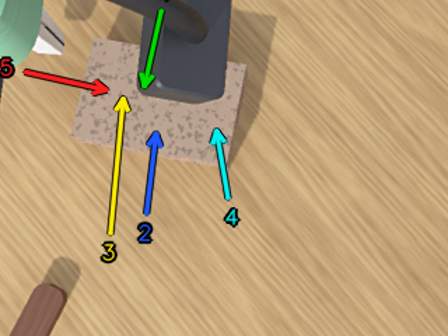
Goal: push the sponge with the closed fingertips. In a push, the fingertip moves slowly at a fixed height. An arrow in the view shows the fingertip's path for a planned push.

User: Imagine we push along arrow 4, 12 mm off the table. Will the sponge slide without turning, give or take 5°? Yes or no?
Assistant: No
